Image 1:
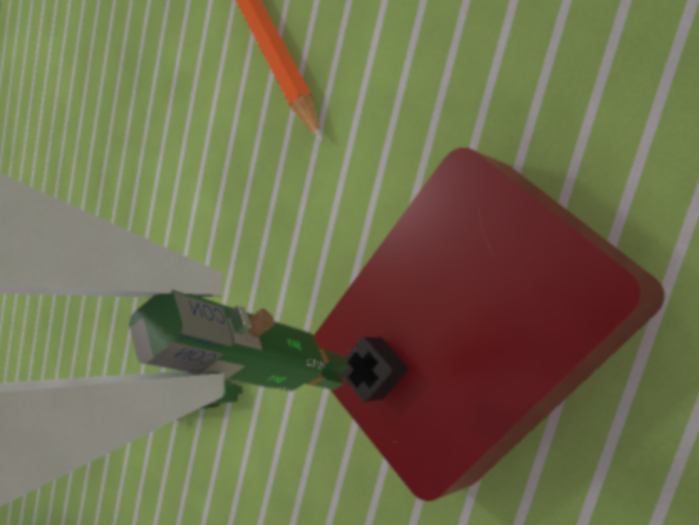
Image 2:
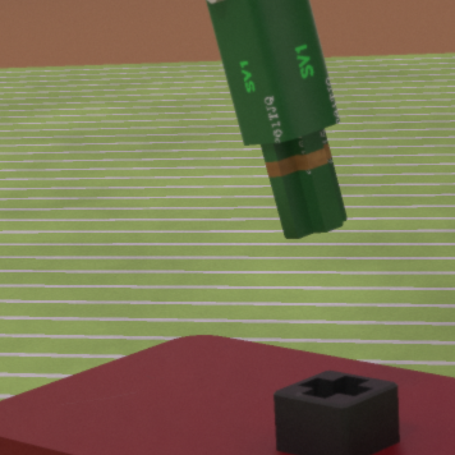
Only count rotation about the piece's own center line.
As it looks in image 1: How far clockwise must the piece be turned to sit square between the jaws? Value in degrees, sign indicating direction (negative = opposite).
31
